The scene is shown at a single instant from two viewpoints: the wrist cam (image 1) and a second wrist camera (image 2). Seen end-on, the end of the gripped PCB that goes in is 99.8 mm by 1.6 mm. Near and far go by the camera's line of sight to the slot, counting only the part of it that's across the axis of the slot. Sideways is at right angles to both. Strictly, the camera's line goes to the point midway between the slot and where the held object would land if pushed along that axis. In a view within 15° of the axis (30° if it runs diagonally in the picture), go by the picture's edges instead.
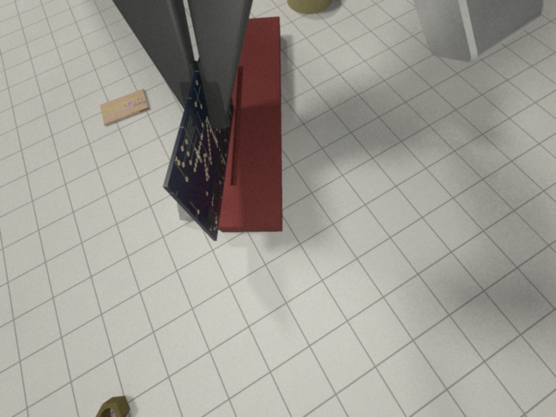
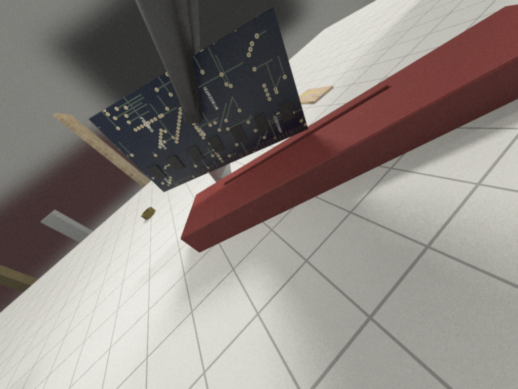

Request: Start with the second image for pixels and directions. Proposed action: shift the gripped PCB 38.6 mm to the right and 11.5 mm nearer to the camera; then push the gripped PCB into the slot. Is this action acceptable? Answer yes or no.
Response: No. Tilt the gripped PCB's tail end 8° to the left and 5° further from the camera, pivoting on its bottom. Then make that move, and push it straight in.
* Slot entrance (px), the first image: (237, 119)
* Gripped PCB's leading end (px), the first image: (225, 163)
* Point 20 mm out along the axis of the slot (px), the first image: (229, 97)
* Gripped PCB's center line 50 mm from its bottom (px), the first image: (198, 86)
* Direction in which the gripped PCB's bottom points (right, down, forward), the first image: [0.00, 0.43, 0.90]
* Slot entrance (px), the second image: (295, 141)
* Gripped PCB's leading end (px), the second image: (229, 163)
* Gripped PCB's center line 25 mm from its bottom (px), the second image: (206, 126)
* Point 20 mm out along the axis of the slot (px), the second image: (277, 110)
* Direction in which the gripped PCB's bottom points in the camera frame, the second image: [0.41, 0.68, 0.61]
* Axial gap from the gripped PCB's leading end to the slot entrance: 8.7 mm
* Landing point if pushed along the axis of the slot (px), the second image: (238, 173)
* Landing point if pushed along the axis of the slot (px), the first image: (229, 170)
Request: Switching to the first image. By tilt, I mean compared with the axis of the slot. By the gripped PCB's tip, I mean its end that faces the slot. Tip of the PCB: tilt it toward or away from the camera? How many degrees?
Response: Away, 7°
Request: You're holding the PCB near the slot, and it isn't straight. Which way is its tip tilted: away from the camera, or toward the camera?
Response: toward
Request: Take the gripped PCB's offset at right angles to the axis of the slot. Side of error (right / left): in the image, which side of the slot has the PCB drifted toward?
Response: Left
